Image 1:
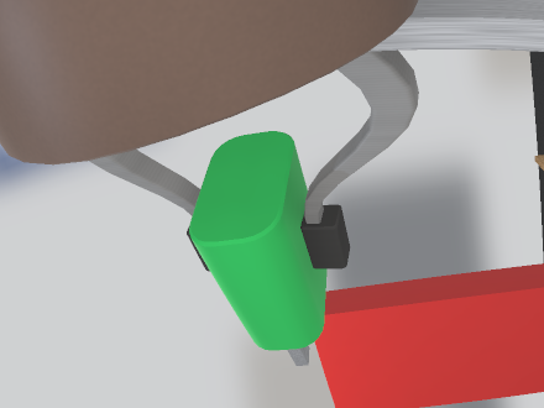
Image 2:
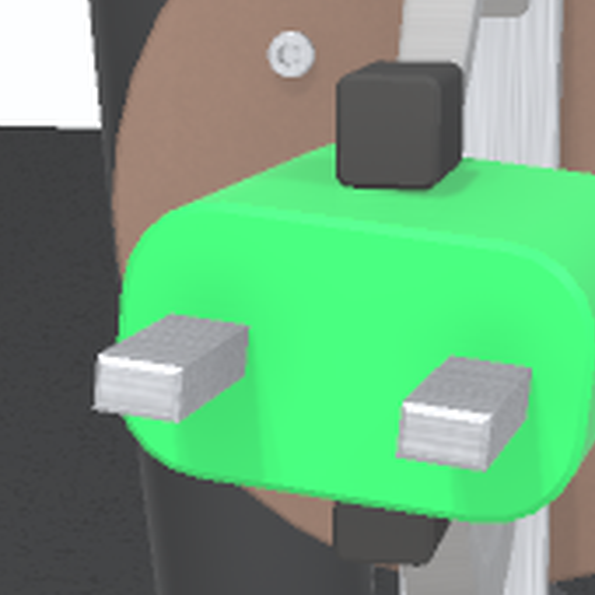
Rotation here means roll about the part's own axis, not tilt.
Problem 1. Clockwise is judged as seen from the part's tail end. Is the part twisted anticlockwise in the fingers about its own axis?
Yes
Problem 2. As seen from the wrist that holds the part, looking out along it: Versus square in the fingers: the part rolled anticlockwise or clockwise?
Anticlockwise
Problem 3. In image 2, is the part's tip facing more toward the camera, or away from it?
Toward
